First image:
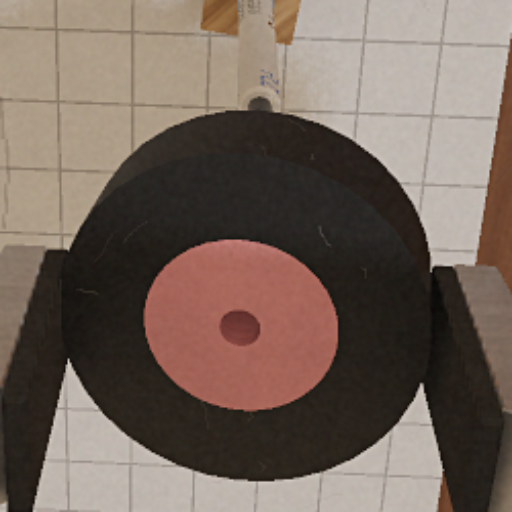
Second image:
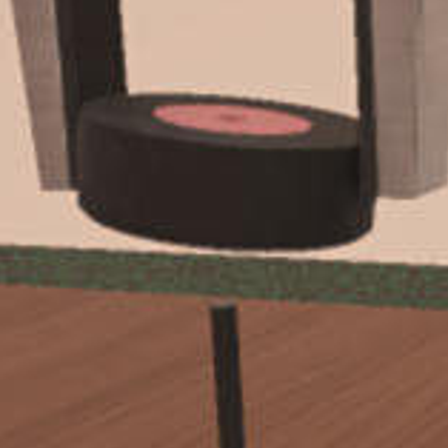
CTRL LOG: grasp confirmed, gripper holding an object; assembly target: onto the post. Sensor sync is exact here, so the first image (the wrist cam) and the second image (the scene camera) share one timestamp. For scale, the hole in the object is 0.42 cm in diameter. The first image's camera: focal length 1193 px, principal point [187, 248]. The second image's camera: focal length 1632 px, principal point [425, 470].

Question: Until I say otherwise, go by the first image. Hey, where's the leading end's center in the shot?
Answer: [256, 270]
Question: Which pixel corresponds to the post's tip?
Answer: [264, 221]
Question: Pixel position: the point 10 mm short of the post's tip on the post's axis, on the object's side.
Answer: [266, 260]
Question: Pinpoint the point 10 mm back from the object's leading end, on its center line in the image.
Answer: [243, 314]
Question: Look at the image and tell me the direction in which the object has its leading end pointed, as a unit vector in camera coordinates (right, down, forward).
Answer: [0.18, -0.44, 0.88]
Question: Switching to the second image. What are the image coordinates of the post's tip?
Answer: [223, 303]
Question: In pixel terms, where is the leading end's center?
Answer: [227, 217]
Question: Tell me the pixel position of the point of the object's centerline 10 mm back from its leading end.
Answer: [231, 140]
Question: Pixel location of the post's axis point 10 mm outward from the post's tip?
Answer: [218, 228]
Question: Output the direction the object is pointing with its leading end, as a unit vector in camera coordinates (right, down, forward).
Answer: [-0.10, 0.93, 0.35]
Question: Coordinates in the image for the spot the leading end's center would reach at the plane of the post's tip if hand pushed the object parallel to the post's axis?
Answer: [232, 303]
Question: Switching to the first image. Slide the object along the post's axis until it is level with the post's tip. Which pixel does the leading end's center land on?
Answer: [255, 225]
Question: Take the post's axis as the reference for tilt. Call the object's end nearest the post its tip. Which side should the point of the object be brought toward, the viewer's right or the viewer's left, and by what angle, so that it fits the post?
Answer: The viewer's left, 8.1°
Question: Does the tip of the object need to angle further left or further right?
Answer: Further left
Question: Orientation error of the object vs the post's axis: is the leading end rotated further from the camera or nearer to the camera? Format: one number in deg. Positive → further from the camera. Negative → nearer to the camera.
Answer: 1.5
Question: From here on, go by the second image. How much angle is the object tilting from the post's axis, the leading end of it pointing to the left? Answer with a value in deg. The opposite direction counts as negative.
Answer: 6.9
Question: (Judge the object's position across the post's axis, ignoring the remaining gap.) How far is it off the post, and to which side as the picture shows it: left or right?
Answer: 1.3 mm to the right
